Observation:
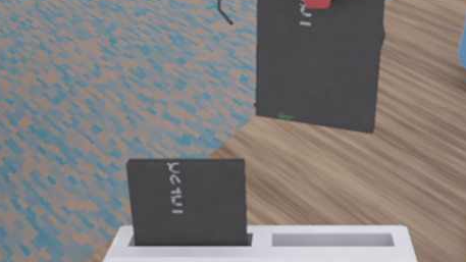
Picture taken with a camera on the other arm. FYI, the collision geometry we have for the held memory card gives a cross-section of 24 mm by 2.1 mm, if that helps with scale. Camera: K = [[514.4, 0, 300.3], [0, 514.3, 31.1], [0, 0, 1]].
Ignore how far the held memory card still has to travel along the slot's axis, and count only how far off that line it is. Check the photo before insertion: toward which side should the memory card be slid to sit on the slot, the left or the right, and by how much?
The right, 4.2 mm
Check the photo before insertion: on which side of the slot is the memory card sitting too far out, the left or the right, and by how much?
The left, 4.2 mm
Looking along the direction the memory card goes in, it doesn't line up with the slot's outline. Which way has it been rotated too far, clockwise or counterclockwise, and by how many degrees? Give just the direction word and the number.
clockwise 16
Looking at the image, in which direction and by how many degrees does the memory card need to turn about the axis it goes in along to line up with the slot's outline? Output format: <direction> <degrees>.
counterclockwise 16
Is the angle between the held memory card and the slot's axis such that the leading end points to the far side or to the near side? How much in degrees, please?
1° to the near side
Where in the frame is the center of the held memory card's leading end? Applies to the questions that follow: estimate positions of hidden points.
[313, 123]
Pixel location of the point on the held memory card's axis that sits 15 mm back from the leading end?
[317, 51]
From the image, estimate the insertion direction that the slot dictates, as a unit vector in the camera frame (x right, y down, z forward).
[0.00, 0.96, 0.29]
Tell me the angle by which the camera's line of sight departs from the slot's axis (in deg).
51
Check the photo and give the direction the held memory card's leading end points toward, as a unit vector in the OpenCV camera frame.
[-0.04, 0.96, 0.27]
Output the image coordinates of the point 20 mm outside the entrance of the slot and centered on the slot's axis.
[334, 157]
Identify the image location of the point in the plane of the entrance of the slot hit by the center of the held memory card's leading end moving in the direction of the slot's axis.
[312, 240]
